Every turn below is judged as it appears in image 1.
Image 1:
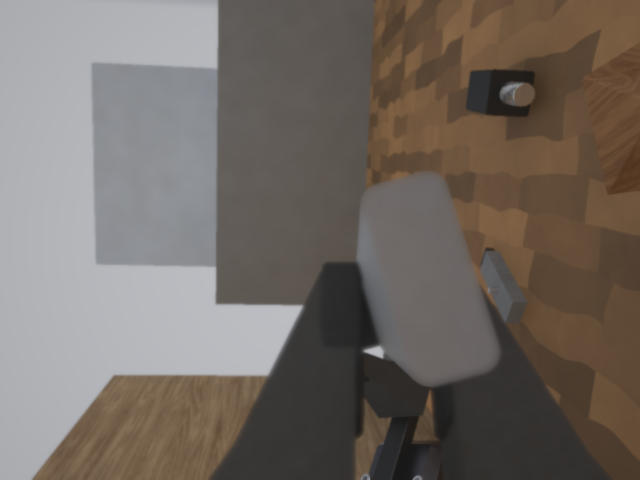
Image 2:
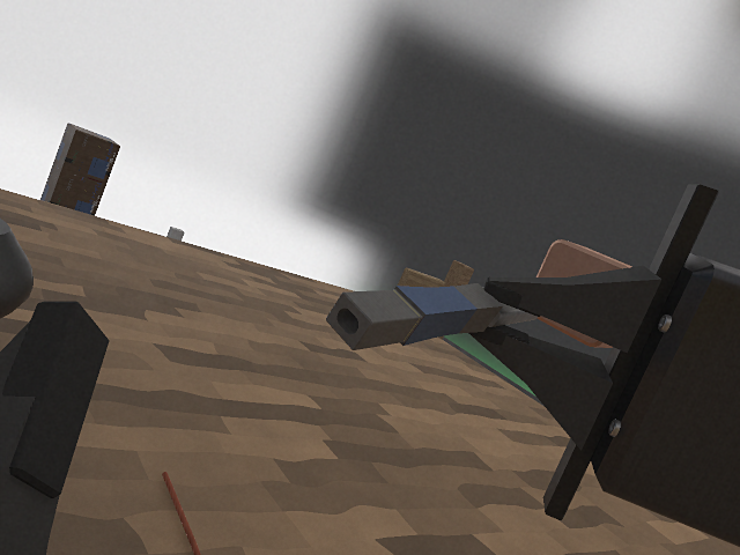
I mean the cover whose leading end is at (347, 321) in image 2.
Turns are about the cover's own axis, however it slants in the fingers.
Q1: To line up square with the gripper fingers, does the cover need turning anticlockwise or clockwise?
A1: clockwise
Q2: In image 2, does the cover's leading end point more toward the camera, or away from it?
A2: toward
